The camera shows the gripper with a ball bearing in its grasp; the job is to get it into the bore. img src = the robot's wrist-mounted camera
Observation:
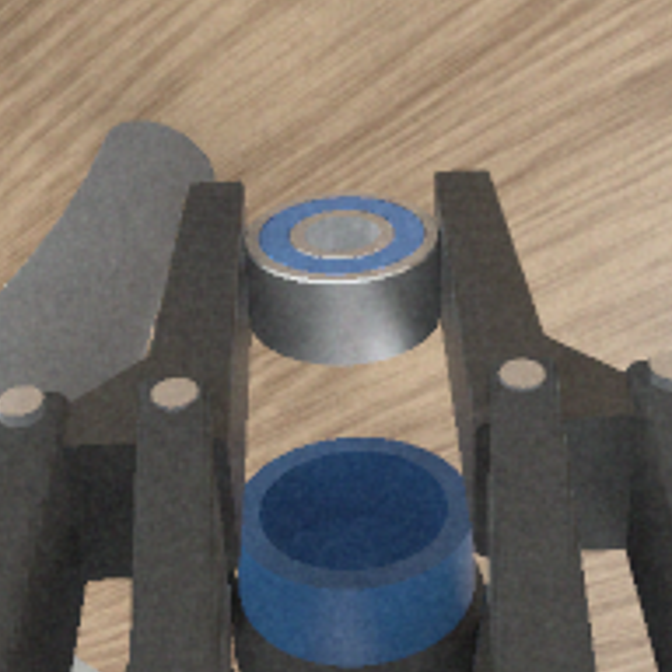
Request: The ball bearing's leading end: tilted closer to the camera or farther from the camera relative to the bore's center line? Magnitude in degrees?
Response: 0 degrees
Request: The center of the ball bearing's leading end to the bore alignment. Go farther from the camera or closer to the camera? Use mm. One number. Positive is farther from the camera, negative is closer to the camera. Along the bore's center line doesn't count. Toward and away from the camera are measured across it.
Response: -3
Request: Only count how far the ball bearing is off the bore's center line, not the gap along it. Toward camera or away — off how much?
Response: 3 mm away from the camera.
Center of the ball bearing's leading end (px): (345, 313)
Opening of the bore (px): (353, 507)
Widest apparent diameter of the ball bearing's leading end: 192 px
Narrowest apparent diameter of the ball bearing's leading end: 97 px
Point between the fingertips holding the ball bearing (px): (342, 236)
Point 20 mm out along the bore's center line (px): (347, 380)
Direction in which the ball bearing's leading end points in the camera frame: [0.03, 0.91, 0.42]
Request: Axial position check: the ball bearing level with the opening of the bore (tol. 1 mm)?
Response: No
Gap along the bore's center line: 28 mm
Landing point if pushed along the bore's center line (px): (354, 495)
